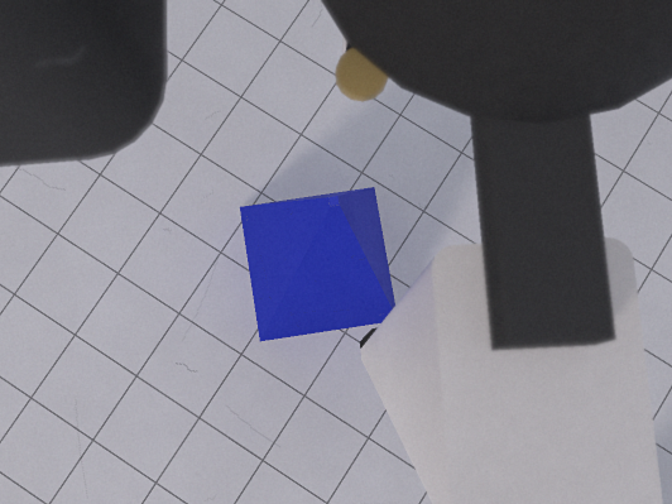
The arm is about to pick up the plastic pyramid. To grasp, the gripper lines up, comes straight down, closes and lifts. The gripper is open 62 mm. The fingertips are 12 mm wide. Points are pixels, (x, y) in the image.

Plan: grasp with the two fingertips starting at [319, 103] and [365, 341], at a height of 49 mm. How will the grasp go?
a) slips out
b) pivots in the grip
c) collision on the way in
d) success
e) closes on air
d
